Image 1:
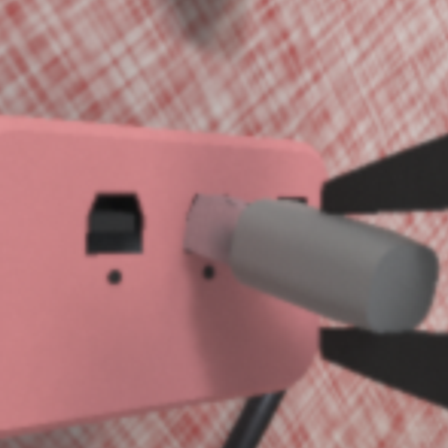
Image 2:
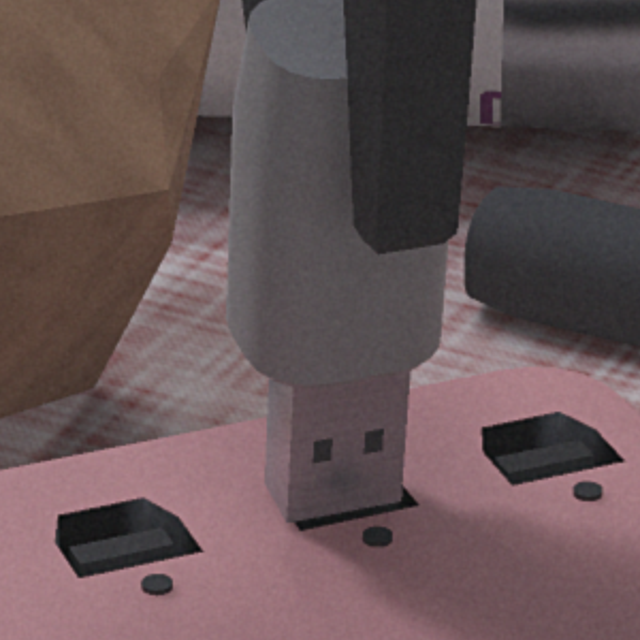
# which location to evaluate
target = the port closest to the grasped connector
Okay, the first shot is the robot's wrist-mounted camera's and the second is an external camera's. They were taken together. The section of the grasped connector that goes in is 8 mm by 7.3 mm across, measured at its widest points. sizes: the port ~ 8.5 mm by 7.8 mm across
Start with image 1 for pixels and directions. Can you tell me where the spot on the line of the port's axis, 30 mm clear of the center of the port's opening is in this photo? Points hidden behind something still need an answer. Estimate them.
(379, 248)
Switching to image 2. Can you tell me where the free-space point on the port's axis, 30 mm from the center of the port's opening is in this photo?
(340, 75)
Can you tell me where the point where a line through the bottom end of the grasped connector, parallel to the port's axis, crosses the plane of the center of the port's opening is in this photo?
(324, 489)
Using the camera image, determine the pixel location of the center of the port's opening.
(337, 489)
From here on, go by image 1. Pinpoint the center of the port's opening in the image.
(210, 223)
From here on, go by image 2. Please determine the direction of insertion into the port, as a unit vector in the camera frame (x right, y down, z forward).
[-0.04, 0.84, 0.55]
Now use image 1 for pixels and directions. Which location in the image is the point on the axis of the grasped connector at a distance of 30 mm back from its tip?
(373, 278)
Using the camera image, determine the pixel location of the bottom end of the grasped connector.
(209, 221)
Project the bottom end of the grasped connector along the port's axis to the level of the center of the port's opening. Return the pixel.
(206, 221)
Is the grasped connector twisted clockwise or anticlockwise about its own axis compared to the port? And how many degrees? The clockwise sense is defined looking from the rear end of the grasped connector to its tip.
Clockwise, 2.3 degrees
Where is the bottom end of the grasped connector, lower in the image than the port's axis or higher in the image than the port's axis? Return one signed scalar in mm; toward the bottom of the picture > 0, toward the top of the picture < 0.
0
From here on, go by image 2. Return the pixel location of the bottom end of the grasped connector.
(324, 482)
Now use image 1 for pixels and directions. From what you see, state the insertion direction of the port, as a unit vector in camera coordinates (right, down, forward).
[-0.72, -0.14, 0.68]
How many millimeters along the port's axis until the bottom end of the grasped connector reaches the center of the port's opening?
1 mm
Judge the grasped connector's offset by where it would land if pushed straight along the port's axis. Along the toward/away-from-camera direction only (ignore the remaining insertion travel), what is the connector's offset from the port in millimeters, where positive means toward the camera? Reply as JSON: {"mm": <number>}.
{"mm": 1}
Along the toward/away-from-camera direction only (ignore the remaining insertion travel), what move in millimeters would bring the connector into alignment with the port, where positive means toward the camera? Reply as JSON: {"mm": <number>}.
{"mm": -1}
